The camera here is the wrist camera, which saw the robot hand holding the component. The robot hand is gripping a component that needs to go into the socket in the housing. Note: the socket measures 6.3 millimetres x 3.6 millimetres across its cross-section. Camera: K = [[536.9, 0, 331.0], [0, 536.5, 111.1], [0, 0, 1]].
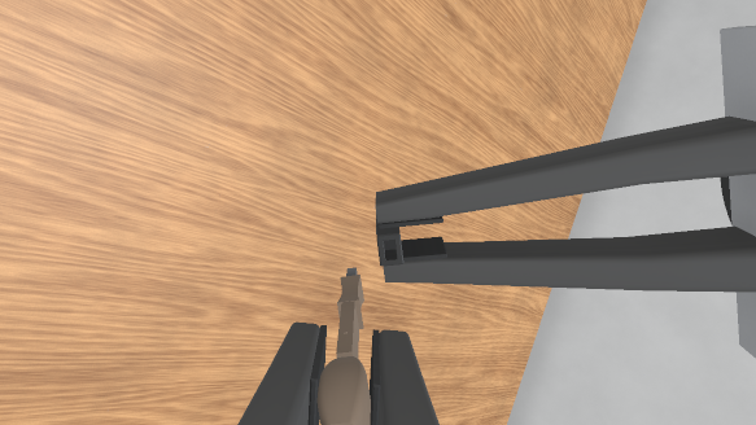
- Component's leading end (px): [353, 276]
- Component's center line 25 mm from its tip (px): [350, 316]
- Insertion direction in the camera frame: [0.08, -0.11, 0.99]
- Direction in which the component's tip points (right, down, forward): [0.07, -0.11, 0.99]
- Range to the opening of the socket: 17.1 cm
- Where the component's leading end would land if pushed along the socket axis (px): [353, 272]
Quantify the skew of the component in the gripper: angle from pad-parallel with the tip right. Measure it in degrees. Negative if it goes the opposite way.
-1
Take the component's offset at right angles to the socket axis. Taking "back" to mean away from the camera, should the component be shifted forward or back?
forward
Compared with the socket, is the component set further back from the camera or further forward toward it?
Further back
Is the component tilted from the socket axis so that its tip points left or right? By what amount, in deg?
Left, 1°
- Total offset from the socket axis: 13.5 mm
